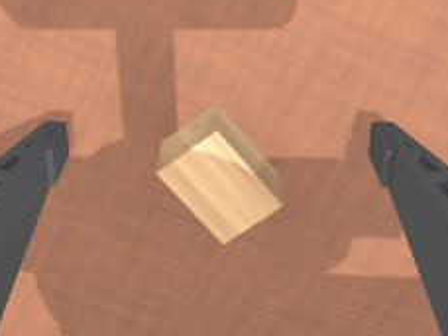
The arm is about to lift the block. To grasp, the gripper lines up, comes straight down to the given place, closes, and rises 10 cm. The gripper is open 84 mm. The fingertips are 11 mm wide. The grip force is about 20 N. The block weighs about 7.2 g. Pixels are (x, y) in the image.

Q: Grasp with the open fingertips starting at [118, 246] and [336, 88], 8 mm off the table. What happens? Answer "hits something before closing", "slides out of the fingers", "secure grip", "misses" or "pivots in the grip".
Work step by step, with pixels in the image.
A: Way in: clear.
The fingers overlap it by 11 mm from their tips.
Width at the pads: 21 mm
Once gripped, the pads press on it head-on.
Weight: about 7.2 g
Center of mass: [220, 172], 1 mm horizontally from the middle of where it's gripped
The pads can hold that.
Answer: secure grip
